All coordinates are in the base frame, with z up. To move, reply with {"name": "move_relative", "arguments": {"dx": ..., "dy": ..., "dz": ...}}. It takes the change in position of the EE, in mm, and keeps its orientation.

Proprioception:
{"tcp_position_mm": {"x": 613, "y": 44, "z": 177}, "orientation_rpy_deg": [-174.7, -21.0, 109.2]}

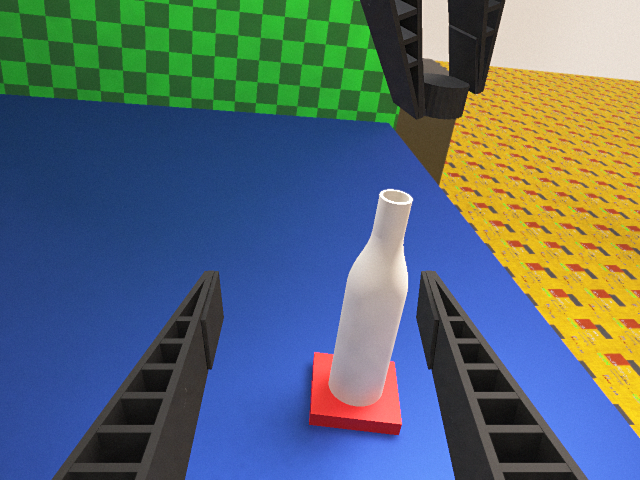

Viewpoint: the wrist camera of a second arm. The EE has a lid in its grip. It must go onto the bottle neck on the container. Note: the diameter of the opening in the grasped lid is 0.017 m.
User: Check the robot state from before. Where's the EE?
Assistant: {"x": 613, "y": 44, "z": 177}
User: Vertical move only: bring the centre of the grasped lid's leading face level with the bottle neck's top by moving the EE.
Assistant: {"name": "move_relative", "arguments": {"dx": 0, "dy": 0, "dz": -44}}
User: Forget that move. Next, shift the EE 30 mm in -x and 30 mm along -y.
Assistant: {"name": "move_relative", "arguments": {"dx": -30, "dy": -30, "dz": 0}}
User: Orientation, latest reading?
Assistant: [-174.7, -21.0, 109.2]
